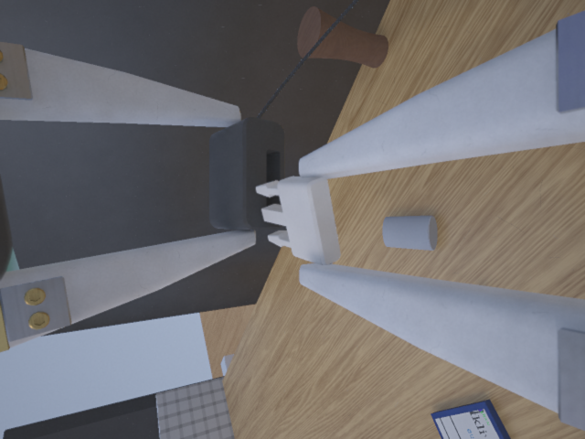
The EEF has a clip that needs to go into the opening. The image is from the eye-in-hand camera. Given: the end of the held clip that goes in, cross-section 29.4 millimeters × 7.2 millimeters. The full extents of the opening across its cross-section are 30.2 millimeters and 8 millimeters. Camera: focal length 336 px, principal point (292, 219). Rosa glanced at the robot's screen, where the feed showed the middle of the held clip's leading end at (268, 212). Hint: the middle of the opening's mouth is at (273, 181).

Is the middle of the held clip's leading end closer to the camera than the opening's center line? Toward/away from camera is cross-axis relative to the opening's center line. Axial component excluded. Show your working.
Leading end at (268, 212), opening at (273, 181)
Gap along the axis ≈ 1.8 mm
Pushed straight in, it lands at (266, 212)
Its miss has a component of 10.0 px closer to the camera
Scale that way ≈ 1.75 px/mm
Offset = 10.0 / 1.75 = 5.7 mm
Answer: yes
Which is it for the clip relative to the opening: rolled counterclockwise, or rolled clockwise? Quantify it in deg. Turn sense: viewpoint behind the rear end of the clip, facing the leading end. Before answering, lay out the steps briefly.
Across its leading end, its midline runs from (262, 184) to (275, 238)
Matched to the opening, that would run from (270, 183) to (266, 240)
So it's rolled about 20° counterclockwise
Answer: counterclockwise, 20 degrees
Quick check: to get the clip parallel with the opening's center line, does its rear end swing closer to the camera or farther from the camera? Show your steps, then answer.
Leading end at (268, 212)
30 mm back along its center line: (309, 220)
If it were straight, that would be at (312, 210)
The difference has a component of 2.9 px closer to the camera
At about 1.92 px/mm, that's 2.9 / 1.92 = 1.5 mm
Its rear end leans asin(1.5 / 30) = 3° that way, so its leading end points farther from the camera
Answer: farther
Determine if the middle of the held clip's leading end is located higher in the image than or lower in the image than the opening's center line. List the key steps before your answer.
Leading end at (268, 212), opening at (273, 181)
Gap along the axis ≈ 1.8 mm
Pushed straight in, it lands at (266, 212)
Its miss has a component of 29.5 px down in the image
Scale that way ≈ 2.13 px/mm
Offset = 29.5 / 2.13 = 13.8 mm
Answer: lower
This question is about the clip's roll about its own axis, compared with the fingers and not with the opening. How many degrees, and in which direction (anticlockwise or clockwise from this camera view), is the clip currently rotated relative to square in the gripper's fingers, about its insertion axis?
20°, anticlockwise
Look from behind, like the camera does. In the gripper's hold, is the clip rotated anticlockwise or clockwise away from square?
It's rotated anticlockwise by 20 degrees.
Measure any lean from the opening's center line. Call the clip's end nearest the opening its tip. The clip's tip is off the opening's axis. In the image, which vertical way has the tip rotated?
Up
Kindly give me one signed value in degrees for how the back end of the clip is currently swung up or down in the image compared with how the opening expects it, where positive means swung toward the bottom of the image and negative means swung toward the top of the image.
+7°
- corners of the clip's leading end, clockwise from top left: (255, 187), (268, 182), (281, 235), (268, 241)
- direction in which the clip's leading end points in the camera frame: [-0.59, -0.12, 0.80]
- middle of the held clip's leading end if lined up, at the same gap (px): (275, 181)
